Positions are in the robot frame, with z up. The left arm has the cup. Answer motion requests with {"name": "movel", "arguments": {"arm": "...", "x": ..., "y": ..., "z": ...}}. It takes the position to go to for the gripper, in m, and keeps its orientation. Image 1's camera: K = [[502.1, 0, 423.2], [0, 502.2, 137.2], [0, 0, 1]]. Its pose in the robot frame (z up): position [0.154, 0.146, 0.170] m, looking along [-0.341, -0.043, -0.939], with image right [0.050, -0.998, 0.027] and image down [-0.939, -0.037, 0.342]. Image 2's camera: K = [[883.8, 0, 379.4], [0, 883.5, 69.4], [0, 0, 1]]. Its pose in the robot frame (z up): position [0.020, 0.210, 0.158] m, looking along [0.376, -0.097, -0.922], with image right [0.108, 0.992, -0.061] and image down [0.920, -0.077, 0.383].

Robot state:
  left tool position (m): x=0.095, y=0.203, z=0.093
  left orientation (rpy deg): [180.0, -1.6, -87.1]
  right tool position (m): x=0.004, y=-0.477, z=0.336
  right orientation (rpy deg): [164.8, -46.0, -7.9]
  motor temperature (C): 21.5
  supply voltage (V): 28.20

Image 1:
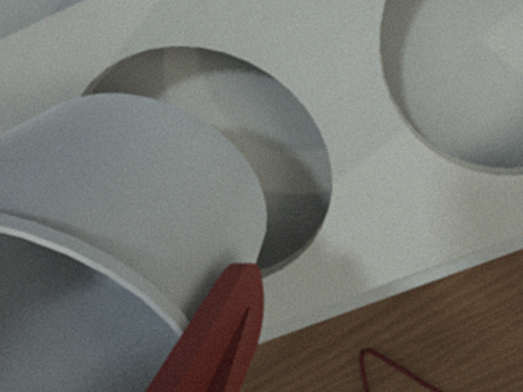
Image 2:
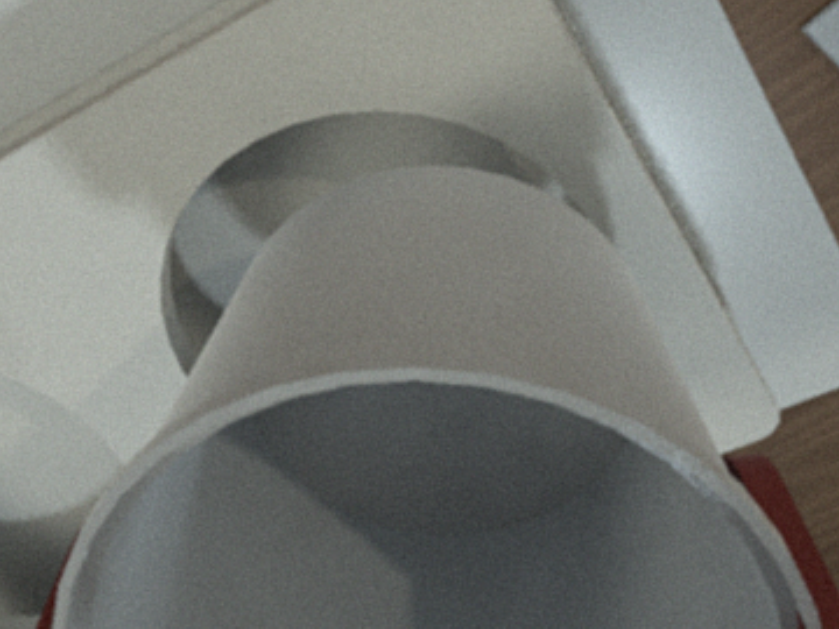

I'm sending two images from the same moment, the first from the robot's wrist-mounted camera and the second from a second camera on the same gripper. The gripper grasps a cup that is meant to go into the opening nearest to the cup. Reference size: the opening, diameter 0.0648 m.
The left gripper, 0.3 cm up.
{"name": "movel", "arguments": {"arm": "left", "x": 0.095, "y": 0.203, "z": 0.096}}
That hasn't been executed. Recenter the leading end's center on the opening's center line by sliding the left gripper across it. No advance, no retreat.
{"name": "movel", "arguments": {"arm": "left", "x": 0.097, "y": 0.195, "z": 0.093}}
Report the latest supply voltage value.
28.20 V
